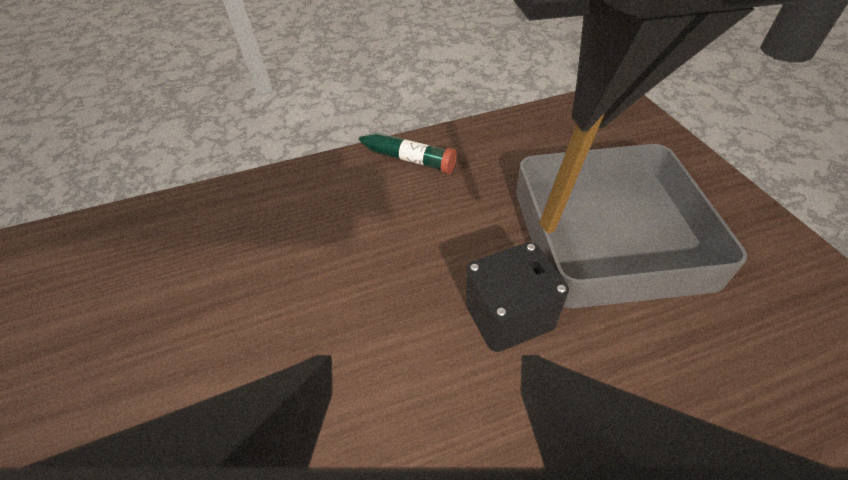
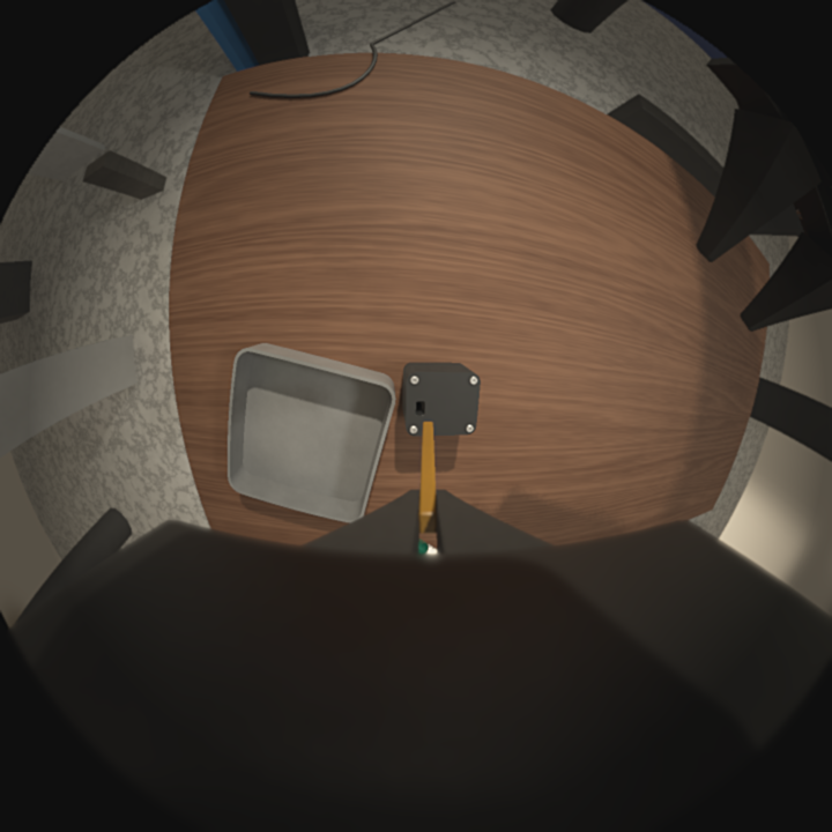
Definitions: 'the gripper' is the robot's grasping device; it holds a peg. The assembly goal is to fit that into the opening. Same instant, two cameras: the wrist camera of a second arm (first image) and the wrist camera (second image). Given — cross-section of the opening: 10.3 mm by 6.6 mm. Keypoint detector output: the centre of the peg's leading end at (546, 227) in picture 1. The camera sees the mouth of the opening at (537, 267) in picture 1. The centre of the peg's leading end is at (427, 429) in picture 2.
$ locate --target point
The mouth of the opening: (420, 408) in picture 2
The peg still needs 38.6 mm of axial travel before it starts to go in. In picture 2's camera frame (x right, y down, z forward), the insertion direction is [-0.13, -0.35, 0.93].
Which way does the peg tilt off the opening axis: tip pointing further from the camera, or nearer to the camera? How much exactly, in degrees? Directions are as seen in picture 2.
3° further
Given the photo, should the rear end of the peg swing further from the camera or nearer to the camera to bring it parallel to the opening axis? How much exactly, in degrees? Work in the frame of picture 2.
3° further
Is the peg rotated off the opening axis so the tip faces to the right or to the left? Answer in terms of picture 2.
right
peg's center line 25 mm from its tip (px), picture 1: (559, 195)
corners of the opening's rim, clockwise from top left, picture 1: (528, 263), (537, 260), (545, 271), (536, 274)
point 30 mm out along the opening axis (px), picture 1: (544, 237)
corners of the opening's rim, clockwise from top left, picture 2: (415, 401), (425, 401), (424, 415), (415, 415)
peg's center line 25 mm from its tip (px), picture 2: (427, 447)
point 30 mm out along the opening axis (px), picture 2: (425, 423)
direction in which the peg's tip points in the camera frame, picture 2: [0.00, -0.34, 0.94]
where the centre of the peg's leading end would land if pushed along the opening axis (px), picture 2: (420, 408)
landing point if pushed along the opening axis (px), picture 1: (536, 267)
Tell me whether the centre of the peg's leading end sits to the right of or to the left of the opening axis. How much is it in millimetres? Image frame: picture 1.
0 mm
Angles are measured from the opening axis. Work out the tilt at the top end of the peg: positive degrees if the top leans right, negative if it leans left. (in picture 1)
+6°
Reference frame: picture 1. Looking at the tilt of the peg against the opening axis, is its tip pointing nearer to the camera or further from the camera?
nearer
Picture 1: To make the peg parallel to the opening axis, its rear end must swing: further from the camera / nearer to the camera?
nearer
